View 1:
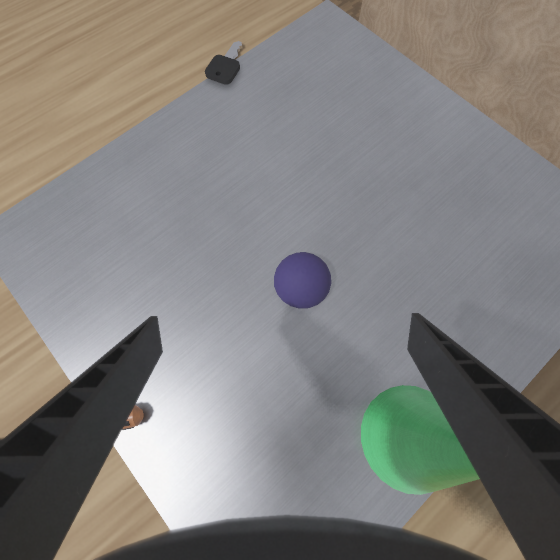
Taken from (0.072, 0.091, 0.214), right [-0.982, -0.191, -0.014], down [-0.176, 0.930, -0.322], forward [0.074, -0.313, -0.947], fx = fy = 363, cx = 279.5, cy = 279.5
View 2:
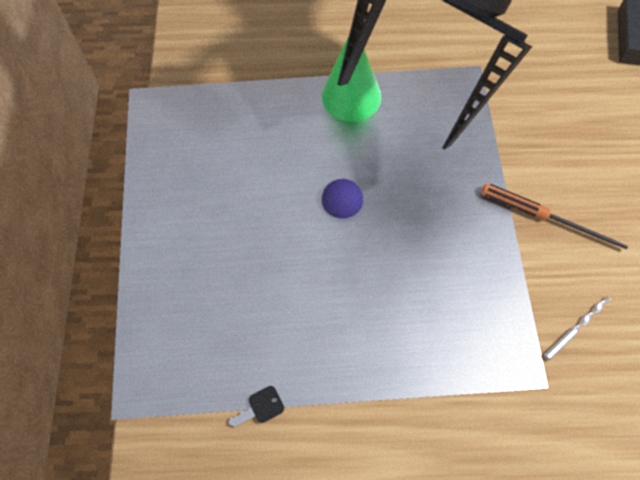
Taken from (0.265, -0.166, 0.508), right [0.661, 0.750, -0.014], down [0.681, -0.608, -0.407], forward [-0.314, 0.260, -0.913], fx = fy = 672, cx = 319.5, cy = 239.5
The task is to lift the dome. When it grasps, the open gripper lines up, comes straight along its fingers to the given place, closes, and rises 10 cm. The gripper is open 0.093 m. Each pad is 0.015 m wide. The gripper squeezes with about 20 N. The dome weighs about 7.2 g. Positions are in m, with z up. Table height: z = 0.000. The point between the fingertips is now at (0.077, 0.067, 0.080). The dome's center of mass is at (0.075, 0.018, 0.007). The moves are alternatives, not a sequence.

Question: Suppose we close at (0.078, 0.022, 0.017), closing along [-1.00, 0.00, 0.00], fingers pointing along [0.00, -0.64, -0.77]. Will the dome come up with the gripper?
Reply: No

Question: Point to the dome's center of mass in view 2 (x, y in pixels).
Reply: (342, 196)

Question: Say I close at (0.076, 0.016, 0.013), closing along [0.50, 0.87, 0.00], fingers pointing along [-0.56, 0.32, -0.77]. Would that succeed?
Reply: No
